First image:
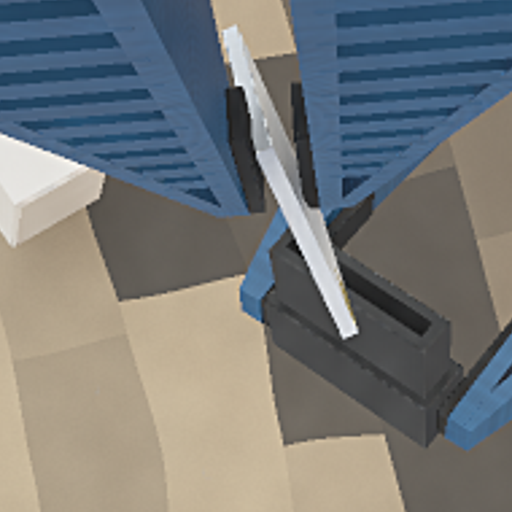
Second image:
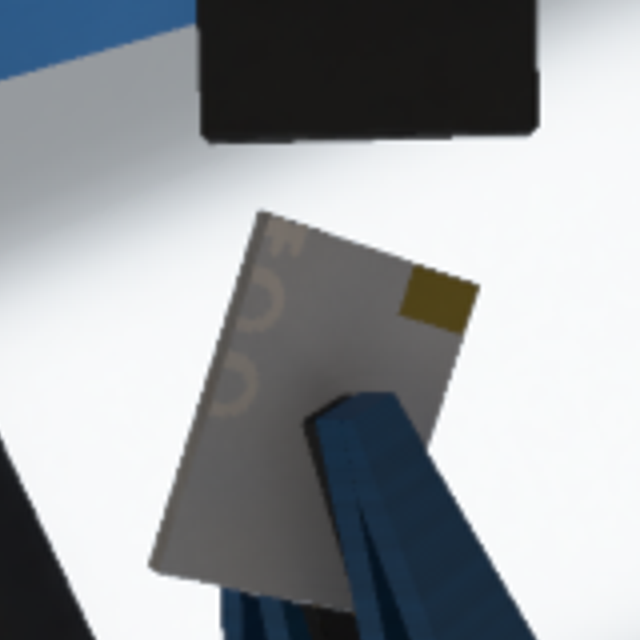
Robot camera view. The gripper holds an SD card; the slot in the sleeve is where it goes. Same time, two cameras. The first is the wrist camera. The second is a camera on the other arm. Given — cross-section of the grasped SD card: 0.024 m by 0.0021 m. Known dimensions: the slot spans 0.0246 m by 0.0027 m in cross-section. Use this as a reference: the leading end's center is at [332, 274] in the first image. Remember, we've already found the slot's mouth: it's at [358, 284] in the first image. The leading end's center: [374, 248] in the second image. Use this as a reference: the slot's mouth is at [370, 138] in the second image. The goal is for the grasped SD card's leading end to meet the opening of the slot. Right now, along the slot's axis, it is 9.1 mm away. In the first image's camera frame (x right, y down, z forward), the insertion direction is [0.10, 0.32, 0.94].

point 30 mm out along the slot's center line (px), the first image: [346, 150]
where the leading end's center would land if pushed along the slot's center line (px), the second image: [371, 142]
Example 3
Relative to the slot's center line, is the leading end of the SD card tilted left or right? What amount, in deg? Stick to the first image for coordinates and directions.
right, 14°
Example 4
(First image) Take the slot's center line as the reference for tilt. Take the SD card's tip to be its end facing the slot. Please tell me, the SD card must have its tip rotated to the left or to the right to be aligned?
To the left.
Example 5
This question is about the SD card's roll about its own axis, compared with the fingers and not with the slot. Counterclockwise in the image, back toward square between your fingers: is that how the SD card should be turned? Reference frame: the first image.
No
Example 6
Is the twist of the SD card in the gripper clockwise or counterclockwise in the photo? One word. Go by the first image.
counterclockwise
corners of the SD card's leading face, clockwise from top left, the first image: [308, 220], [322, 214], [358, 333], [343, 339]
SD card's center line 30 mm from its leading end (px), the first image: [251, 99]
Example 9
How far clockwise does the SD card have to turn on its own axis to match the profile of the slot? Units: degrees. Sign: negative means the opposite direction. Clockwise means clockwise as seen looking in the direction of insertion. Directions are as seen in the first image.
-36
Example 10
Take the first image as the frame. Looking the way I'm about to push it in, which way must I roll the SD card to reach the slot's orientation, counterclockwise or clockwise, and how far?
Counterclockwise, 36°.
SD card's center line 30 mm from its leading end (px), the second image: [271, 572]
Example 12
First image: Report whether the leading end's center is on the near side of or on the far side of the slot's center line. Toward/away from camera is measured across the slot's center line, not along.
near side
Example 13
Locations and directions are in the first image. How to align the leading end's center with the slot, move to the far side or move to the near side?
far side
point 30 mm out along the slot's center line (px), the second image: [378, 491]
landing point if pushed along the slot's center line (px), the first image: [336, 309]
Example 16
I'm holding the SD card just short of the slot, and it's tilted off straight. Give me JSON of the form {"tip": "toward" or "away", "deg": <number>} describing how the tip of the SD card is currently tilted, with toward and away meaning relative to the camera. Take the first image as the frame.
{"tip": "toward", "deg": 14}
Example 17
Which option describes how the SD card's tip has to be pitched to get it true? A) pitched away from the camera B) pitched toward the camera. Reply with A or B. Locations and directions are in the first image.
A
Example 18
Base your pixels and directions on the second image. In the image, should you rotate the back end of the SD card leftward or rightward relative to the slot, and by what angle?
Rightward, 19°
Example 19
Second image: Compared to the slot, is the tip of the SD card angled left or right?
Right.
